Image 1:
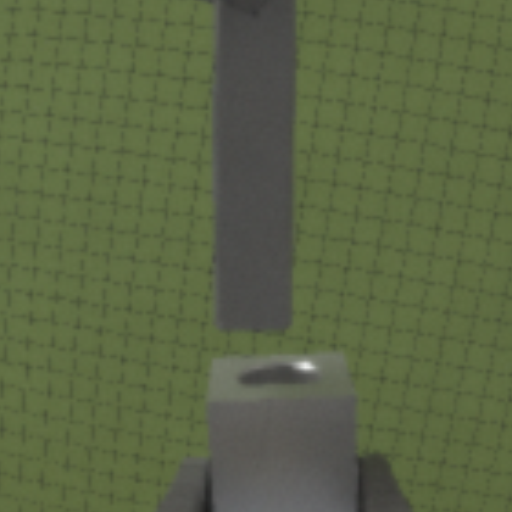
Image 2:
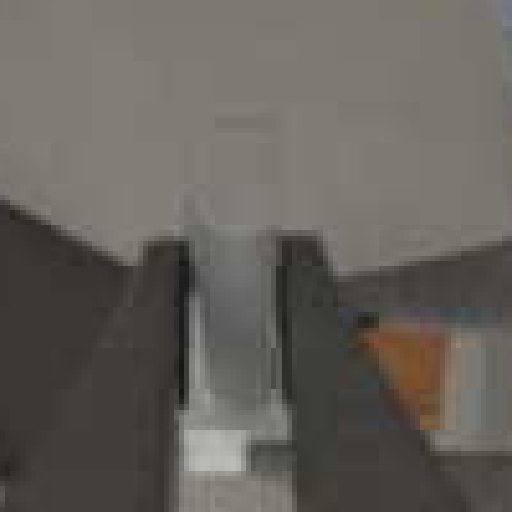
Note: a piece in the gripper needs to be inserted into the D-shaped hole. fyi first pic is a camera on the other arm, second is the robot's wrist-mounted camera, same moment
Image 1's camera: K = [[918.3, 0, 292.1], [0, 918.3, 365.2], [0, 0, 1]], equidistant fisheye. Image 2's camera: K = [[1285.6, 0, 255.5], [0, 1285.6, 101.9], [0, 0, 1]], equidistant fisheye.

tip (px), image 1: (253, 324)
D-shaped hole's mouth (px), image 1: (279, 375)
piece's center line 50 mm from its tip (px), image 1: (254, 37)
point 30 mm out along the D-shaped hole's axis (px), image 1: (273, 208)
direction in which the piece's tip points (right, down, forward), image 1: [-0.01, 0.95, 0.31]
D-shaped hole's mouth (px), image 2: (248, 360)
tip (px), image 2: (246, 373)
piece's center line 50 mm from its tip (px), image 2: (244, 281)
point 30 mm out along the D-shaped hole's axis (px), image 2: (244, 319)
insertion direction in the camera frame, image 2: [0.01, 0.41, 0.91]
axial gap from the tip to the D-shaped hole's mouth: 9.5 mm
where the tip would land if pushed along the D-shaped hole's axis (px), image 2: (247, 384)
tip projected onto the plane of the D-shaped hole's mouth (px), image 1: (255, 375)
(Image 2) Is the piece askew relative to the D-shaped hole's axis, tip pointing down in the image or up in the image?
down
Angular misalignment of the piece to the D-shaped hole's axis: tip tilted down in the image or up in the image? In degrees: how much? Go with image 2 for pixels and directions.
down, 2°
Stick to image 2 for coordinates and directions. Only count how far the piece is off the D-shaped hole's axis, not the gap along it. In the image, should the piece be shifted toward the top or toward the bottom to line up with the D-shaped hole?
Toward the top
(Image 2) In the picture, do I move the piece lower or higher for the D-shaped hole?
Move it higher in the picture.
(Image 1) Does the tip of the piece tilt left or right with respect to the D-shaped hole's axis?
left
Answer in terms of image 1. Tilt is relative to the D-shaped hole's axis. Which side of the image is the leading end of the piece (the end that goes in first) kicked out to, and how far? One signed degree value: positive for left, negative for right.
2°
